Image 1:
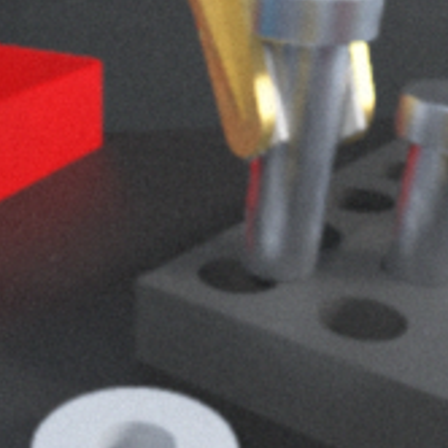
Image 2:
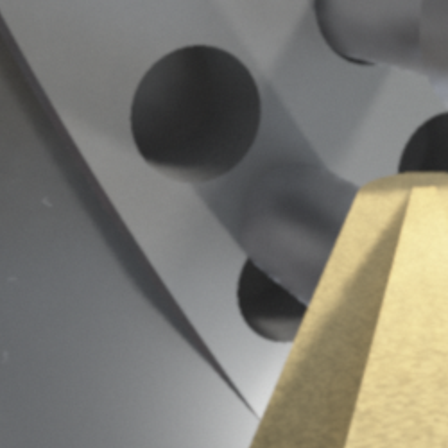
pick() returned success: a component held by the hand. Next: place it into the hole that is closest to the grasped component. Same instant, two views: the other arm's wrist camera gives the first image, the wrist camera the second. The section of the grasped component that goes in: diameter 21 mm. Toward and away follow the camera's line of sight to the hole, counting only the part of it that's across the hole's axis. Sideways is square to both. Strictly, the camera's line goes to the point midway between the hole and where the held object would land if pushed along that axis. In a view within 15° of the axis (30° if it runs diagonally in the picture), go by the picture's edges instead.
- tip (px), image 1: [277, 266]
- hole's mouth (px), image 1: [238, 274]
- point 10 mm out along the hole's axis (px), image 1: [242, 241]
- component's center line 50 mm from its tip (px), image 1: [303, 79]
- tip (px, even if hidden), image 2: [292, 218]
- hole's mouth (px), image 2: [295, 284]
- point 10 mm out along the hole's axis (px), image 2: [321, 304]
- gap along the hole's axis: 0.2 mm
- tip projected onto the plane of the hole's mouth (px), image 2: [292, 218]
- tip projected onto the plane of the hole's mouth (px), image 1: [277, 267]

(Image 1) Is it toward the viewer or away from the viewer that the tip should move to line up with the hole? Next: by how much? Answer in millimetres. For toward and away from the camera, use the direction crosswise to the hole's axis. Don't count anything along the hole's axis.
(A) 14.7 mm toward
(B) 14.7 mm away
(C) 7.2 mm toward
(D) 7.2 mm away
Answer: C

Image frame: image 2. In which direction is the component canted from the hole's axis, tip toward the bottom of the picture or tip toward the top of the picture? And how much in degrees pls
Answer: 0 deg
